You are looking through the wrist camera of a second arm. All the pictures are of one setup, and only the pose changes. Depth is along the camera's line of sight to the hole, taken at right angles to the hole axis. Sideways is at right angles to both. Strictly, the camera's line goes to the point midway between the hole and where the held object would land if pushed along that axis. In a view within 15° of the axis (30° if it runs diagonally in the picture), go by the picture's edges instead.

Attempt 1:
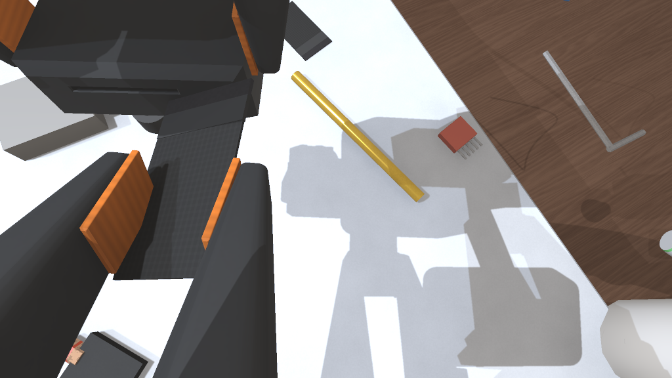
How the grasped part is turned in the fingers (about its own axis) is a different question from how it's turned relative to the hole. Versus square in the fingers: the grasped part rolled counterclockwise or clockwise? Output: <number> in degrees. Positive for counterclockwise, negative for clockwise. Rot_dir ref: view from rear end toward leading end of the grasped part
26

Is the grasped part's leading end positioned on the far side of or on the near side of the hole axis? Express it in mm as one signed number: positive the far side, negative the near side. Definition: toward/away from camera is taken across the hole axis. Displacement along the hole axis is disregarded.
-10

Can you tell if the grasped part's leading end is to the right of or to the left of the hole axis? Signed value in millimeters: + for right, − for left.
16

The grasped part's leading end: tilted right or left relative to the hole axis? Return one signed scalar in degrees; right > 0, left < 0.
3
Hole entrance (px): [124, 90]
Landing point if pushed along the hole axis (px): [209, 88]

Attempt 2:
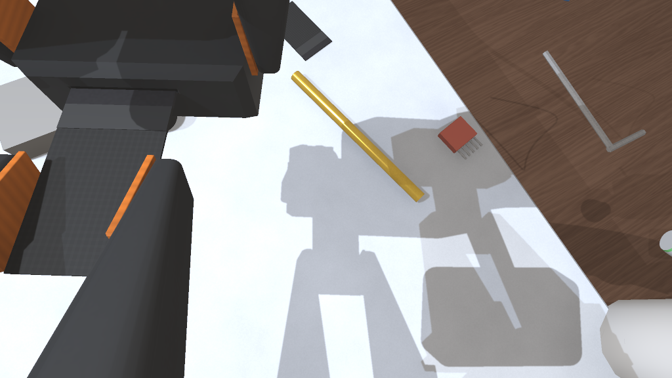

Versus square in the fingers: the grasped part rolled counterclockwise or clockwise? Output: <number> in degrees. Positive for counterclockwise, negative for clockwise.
0

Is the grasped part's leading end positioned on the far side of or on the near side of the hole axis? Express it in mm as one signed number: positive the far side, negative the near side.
0

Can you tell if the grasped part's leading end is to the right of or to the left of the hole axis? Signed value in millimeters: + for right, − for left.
0

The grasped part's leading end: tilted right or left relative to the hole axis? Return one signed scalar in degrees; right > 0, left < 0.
0
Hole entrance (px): [124, 90]
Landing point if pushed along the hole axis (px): [124, 90]

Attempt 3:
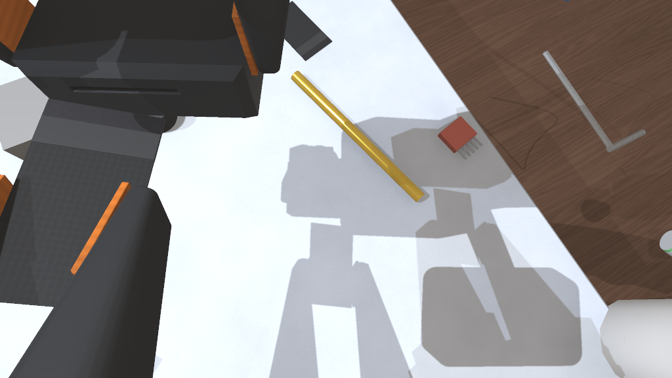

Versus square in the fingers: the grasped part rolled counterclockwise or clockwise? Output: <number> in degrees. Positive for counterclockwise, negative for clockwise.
-13

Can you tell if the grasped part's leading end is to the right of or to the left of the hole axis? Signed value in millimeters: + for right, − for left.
-2

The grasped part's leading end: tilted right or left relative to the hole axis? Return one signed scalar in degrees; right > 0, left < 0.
1
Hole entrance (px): [124, 90]
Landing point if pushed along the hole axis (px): [115, 89]

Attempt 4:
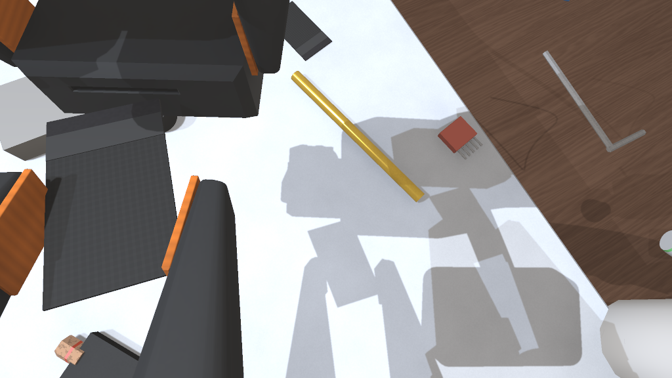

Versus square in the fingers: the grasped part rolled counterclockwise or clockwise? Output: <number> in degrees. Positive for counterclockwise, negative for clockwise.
1

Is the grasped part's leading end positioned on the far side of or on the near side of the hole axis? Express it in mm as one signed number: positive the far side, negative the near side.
2

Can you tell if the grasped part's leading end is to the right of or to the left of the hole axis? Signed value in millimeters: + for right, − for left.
-2

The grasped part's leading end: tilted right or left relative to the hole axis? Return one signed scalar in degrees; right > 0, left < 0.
-14
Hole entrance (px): [124, 90]
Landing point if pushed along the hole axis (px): [111, 91]

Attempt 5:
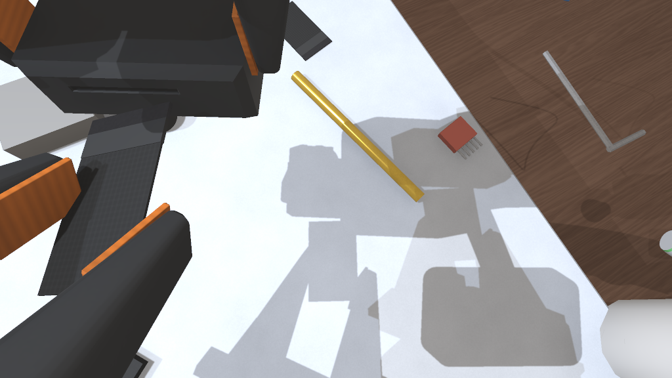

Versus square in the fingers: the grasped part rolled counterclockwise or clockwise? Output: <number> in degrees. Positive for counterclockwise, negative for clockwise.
19

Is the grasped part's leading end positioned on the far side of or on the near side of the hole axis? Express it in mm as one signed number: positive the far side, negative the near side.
4

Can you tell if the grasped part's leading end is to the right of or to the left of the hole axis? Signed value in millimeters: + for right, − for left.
2

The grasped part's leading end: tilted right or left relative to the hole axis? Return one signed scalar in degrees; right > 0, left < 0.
0
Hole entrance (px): [124, 90]
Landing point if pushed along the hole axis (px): [133, 103]
